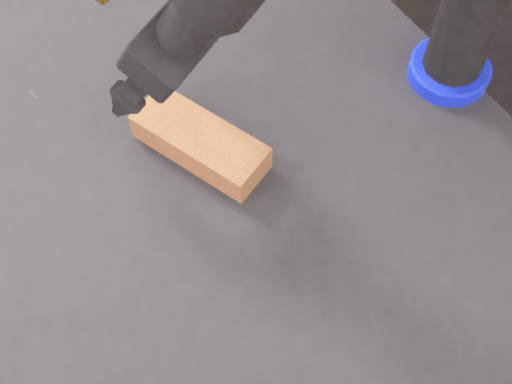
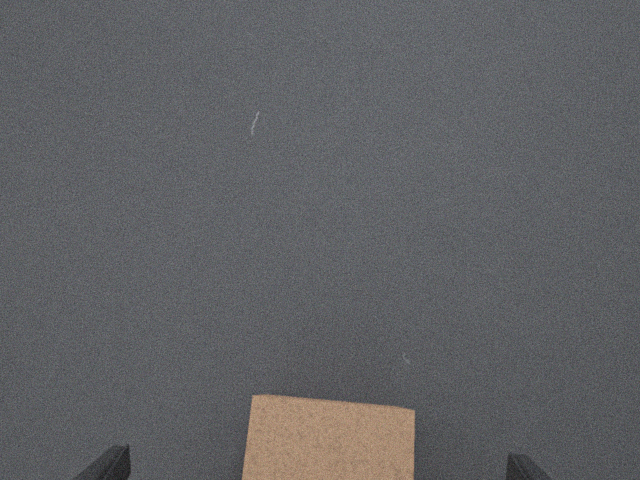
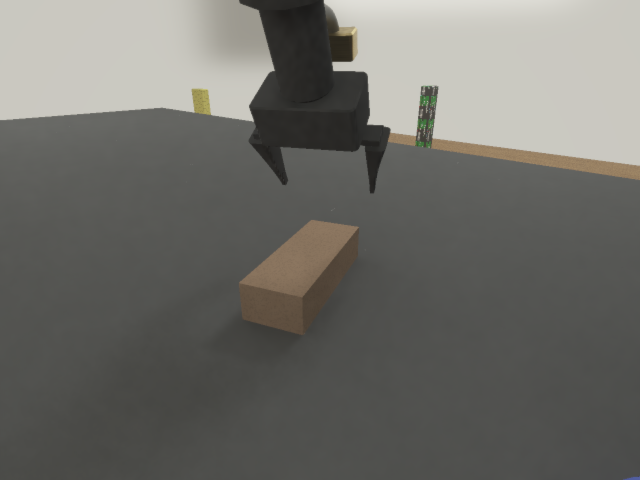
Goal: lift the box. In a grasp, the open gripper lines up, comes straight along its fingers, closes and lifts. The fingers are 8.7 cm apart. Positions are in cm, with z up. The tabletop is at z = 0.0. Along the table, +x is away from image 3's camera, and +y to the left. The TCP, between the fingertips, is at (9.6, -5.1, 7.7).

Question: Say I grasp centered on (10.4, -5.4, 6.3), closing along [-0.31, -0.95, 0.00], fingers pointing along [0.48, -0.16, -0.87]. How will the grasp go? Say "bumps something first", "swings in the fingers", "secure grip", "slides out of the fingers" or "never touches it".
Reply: never touches it
